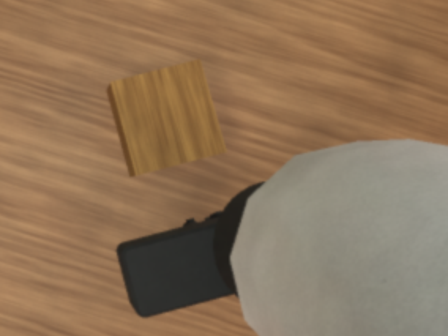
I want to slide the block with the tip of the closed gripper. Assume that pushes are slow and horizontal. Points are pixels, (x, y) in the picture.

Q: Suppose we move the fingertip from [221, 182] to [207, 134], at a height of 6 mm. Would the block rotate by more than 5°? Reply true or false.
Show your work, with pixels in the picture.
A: In the picture, it goes mostly up.
The center of mass is at [163, 119].
The push's line passes right of the center of mass.
Pushing up, right of the center of mass, turns it counterclockwise.
Answer: true
